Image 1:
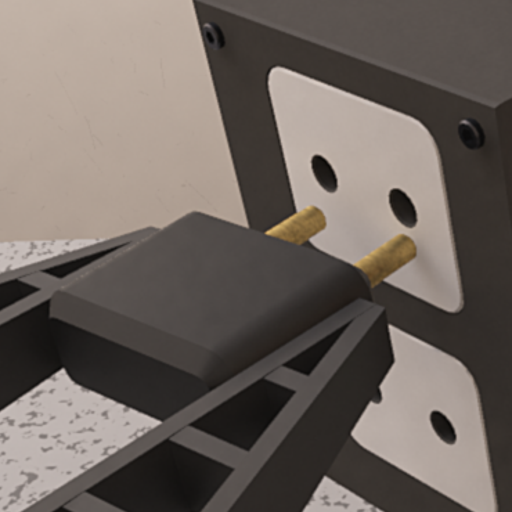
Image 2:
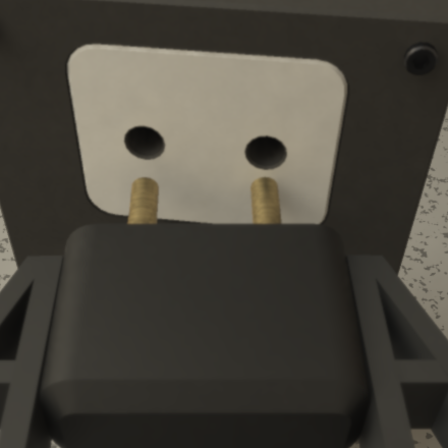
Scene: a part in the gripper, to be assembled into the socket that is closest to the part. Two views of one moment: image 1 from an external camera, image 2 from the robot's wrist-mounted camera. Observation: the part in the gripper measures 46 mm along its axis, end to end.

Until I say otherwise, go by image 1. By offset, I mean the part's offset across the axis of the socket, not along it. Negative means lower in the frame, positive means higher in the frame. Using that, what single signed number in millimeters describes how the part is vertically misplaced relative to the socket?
-5.3 mm
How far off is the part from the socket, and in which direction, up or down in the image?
5.3 mm down
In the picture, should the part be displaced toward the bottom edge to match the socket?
No
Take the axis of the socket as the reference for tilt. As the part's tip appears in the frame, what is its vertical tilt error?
Tip tilted up
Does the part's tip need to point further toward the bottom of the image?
Yes
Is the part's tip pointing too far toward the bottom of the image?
No
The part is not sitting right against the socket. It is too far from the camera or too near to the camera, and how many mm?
Too far from the camera, by 3.1 mm.
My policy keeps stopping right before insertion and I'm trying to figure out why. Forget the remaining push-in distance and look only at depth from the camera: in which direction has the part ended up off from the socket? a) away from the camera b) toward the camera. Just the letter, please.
a
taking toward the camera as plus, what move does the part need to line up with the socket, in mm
+3.1 mm
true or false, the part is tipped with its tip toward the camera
false
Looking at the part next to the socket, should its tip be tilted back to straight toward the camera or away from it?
Its tip should be tilted back toward the camera.
